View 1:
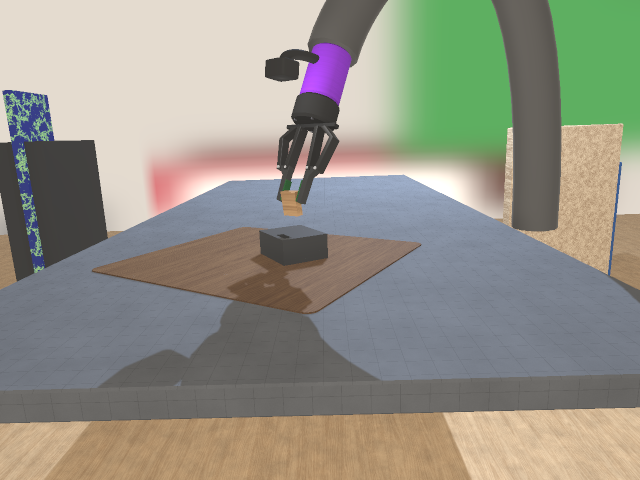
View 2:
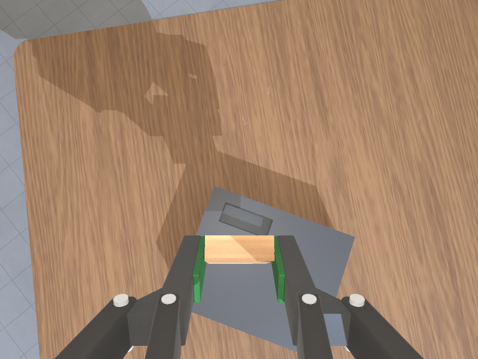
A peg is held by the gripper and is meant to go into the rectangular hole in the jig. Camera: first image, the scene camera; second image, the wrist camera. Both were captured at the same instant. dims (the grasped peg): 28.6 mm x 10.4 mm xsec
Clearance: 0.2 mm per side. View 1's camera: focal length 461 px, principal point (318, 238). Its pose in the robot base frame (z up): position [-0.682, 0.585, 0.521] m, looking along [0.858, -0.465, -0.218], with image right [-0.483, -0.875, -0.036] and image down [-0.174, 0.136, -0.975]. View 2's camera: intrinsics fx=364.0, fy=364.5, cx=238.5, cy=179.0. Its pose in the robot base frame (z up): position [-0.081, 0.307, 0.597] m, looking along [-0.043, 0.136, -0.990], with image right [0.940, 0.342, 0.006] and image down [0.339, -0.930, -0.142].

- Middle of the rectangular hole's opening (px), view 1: (283, 236)
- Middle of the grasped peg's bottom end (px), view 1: (293, 214)
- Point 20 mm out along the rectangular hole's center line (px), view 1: (282, 222)
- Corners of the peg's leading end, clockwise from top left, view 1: (284, 215), (288, 213), (302, 214), (298, 216)
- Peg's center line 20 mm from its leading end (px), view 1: (291, 201)
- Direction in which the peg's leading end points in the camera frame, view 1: [0.13, 0.95, 0.28]
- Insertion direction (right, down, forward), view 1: [0.04, 0.98, 0.22]
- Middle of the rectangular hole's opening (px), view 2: (245, 220)
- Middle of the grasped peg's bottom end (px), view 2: (237, 253)
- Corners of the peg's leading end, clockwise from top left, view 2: (209, 242), (265, 242), (265, 263), (208, 263)
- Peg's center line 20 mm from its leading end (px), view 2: (238, 250)
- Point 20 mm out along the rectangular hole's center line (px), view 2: (246, 219)
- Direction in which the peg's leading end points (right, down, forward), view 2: [-0.03, 0.25, 0.97]
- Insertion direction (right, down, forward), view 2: [-0.01, 0.14, 0.99]
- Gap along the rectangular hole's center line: 29.1 mm
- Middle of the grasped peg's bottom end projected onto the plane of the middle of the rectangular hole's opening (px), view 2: (237, 250)
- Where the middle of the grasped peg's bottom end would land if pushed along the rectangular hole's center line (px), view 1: (294, 234)

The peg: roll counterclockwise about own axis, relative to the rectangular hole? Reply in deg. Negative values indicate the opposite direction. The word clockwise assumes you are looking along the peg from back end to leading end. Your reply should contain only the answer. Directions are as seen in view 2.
+20

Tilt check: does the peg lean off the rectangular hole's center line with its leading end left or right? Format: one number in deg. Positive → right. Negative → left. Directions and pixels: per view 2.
-1

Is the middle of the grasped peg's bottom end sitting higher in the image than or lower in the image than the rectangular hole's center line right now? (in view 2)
Lower

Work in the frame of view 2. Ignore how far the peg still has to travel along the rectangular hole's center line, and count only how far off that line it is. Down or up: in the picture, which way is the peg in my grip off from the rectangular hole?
down

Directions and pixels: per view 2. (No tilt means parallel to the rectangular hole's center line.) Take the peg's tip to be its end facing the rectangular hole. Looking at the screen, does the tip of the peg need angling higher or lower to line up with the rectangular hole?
Higher

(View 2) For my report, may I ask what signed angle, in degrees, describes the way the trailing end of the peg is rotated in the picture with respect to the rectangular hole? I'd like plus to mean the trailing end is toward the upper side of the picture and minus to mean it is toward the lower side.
+7°
